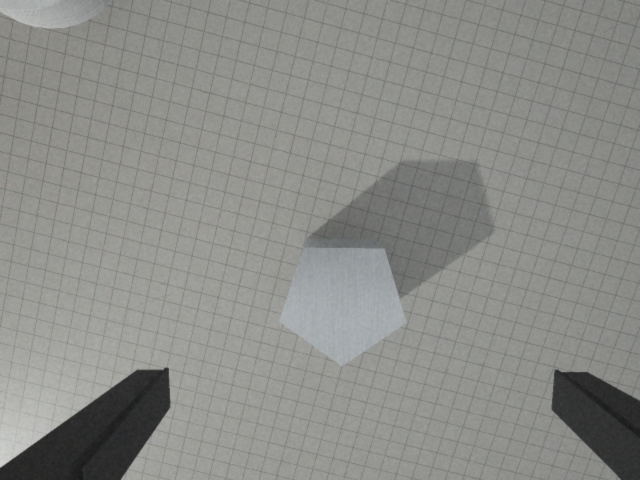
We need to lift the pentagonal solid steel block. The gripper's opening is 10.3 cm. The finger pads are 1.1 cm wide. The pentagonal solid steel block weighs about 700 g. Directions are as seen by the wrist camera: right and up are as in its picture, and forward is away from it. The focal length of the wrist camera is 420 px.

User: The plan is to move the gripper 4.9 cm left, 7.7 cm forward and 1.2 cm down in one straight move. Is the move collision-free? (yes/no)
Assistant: yes

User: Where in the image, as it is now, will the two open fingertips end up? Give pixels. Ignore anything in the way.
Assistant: (121, 353) and (348, 354)
